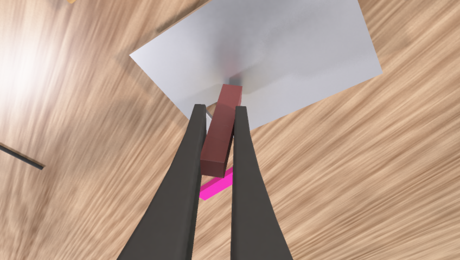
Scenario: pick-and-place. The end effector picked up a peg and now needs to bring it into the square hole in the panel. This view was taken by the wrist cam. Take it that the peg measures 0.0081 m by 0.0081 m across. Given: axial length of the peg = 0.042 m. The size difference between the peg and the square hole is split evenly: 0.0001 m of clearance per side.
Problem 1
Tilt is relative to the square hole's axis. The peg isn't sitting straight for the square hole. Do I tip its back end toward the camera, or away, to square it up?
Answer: Toward
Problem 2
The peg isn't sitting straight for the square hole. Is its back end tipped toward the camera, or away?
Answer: Away
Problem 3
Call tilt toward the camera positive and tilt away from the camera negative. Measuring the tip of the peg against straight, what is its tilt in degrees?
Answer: +2°
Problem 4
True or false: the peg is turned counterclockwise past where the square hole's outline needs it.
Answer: False
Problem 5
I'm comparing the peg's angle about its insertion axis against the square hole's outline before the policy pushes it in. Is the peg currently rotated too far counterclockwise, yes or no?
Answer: No.
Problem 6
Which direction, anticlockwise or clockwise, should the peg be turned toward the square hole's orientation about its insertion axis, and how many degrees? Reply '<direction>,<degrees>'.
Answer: anticlockwise,35
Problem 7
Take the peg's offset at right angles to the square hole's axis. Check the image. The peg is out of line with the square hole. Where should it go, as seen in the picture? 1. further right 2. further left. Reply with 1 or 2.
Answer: 2
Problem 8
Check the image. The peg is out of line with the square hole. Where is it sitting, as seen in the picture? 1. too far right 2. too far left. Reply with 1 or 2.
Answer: 1
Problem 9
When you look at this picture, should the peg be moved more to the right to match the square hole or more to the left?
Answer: left
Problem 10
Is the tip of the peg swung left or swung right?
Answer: It's swung right.
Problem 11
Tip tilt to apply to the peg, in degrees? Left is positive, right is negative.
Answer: +6°
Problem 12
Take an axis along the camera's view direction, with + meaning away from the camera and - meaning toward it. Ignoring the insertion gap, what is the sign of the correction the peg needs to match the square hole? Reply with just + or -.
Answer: +
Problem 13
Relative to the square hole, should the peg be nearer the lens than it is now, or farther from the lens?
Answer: Farther
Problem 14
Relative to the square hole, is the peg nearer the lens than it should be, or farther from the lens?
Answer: Nearer
